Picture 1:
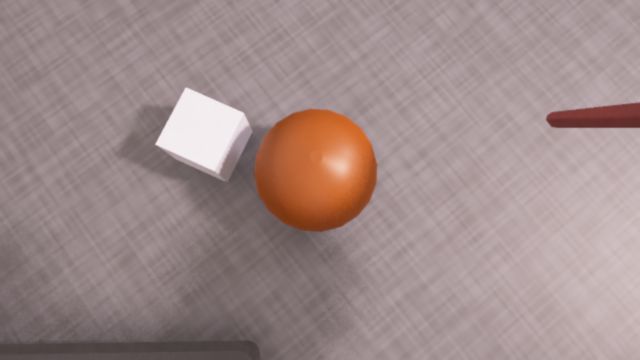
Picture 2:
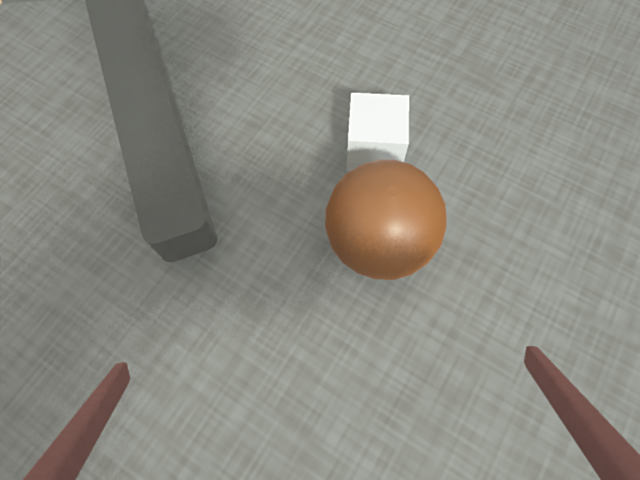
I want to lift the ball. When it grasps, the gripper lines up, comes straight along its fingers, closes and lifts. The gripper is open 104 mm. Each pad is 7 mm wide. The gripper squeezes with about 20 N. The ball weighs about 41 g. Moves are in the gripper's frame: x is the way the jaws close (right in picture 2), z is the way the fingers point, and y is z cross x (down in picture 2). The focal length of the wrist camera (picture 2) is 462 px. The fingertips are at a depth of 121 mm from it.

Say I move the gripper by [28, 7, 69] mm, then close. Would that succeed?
No

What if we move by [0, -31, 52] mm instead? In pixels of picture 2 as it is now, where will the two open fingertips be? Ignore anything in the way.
[167, 200] and [472, 187]

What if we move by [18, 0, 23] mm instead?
[215, 319] and [551, 306]

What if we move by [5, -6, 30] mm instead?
[176, 293] and [503, 279]

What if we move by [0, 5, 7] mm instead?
[141, 367] and [512, 352]

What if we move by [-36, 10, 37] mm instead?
[70, 329] and [372, 317]

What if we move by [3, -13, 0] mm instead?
[129, 326] and [543, 309]

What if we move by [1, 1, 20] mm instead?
[157, 332] and [501, 319]
